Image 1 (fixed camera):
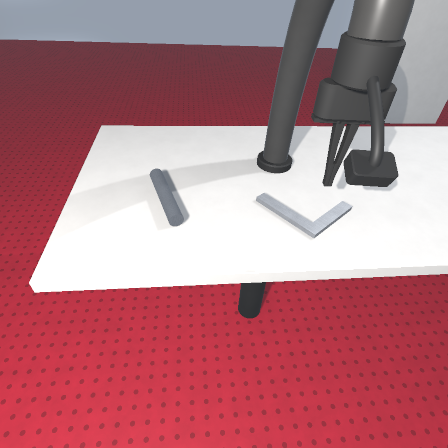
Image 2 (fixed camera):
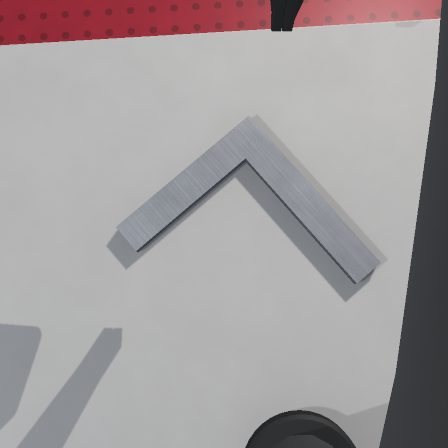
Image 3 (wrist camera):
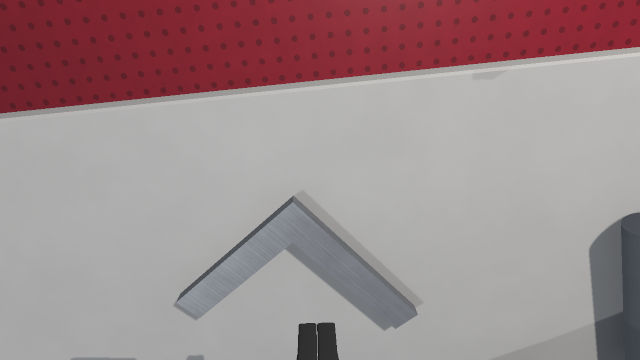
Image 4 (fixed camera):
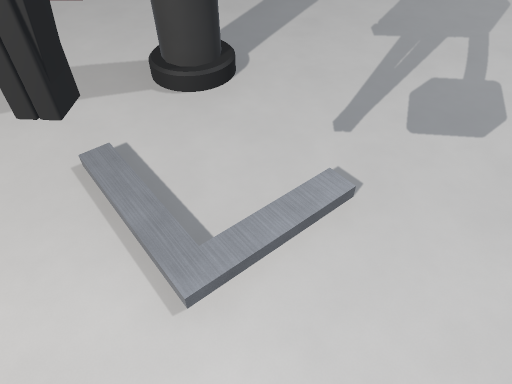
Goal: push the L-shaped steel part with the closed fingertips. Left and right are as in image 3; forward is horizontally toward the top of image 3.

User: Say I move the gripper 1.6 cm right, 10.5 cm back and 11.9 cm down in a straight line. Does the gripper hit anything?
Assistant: No.
